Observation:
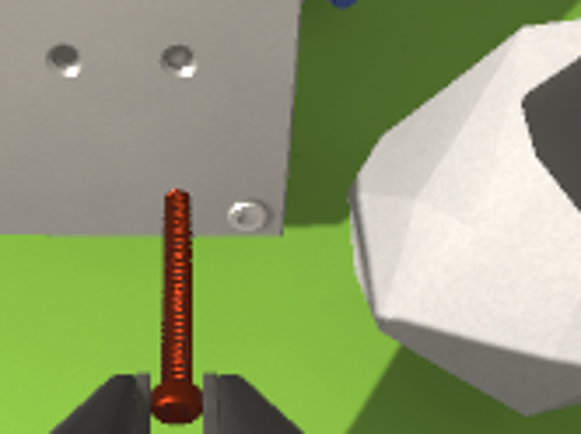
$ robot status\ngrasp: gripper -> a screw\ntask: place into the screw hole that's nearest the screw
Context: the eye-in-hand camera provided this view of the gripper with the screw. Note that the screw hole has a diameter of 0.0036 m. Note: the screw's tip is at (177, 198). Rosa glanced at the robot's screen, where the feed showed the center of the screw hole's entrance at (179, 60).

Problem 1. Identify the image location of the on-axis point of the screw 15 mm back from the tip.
(177, 308)

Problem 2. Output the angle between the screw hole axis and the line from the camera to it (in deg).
34 deg

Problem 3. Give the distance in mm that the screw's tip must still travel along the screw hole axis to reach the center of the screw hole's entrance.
24.6 mm

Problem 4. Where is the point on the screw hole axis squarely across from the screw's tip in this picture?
(179, 189)

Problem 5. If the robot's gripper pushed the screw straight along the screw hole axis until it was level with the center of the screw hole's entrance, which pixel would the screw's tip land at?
(177, 69)

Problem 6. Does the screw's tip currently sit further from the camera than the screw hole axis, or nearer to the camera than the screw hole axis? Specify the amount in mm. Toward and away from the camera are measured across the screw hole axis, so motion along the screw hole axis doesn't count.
Further, 1.3 mm

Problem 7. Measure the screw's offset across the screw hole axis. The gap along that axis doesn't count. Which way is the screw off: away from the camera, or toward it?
away

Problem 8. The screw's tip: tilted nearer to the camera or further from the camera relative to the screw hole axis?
Nearer

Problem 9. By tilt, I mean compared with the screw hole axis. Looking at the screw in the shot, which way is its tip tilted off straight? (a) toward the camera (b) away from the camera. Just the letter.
a
